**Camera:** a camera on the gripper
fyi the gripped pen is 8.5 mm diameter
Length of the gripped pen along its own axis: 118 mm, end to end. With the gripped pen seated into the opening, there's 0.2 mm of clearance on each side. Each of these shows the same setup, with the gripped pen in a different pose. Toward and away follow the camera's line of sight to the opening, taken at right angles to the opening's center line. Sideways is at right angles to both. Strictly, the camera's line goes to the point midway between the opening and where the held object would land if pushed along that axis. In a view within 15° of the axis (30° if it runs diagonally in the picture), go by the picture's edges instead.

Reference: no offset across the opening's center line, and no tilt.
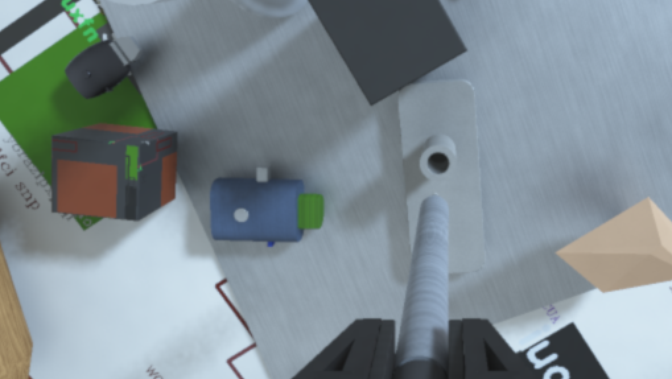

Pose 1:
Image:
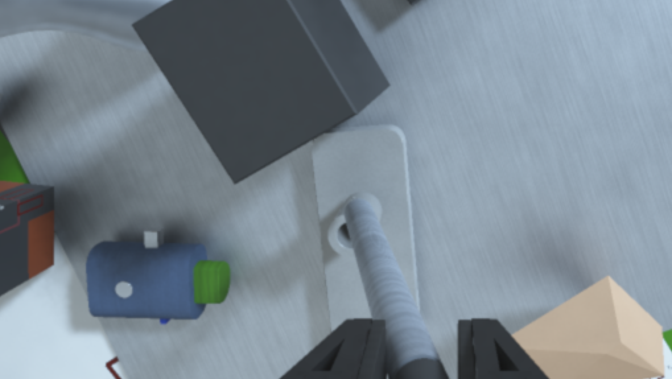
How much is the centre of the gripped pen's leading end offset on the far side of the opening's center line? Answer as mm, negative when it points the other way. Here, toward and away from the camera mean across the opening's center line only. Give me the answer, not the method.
-13
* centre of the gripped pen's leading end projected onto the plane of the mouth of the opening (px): [354, 195]

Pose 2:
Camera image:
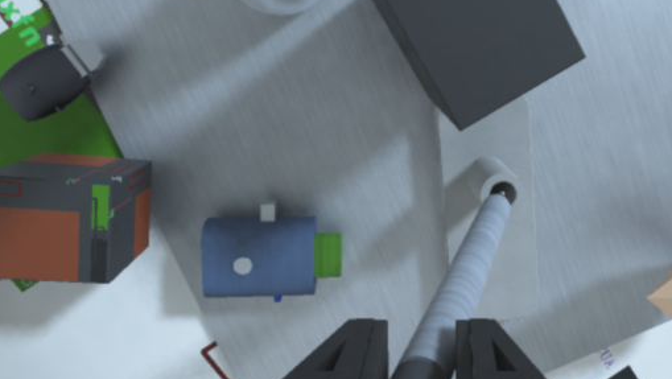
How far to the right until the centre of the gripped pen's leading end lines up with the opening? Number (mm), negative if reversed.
1
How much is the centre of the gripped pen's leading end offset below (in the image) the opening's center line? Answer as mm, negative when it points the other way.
-1
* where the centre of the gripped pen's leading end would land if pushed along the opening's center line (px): [500, 190]

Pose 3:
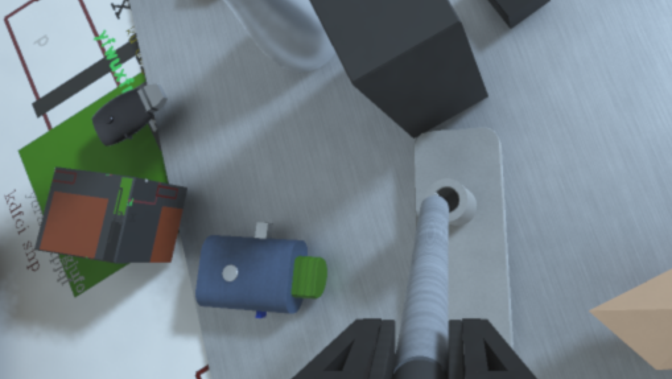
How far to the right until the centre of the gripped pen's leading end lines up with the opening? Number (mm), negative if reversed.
2
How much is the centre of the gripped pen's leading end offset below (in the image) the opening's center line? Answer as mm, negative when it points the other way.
-1
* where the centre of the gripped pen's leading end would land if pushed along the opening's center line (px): [441, 197]

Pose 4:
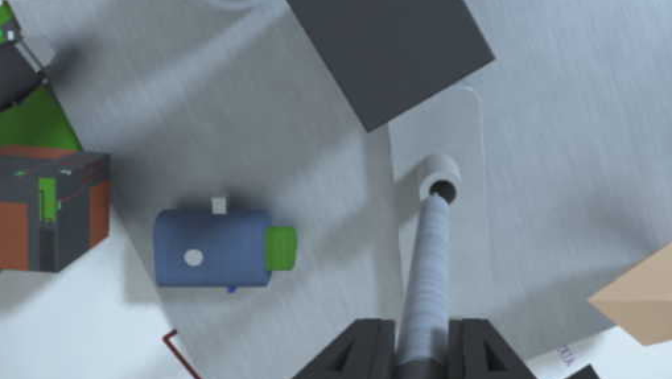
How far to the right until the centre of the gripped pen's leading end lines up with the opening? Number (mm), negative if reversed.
2
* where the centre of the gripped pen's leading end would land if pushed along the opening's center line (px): [435, 194]

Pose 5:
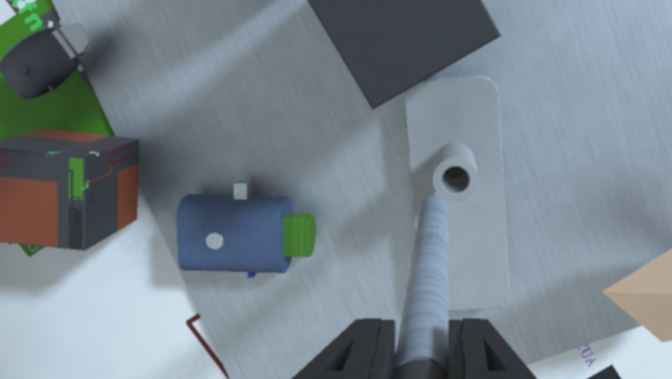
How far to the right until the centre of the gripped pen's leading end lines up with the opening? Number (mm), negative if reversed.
6
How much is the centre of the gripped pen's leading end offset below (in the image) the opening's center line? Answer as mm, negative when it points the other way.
5
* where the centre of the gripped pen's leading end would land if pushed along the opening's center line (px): [435, 194]
